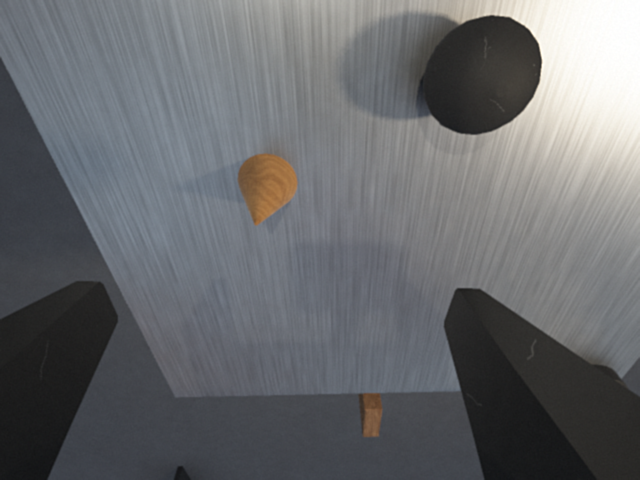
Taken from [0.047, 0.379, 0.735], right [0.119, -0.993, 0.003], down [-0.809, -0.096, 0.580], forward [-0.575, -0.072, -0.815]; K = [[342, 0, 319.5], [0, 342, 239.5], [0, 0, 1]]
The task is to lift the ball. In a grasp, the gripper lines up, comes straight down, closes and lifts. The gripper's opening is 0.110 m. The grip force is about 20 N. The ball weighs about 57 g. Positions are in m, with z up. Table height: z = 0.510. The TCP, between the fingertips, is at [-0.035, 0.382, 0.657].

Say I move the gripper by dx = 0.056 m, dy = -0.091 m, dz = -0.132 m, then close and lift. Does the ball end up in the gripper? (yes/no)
yes
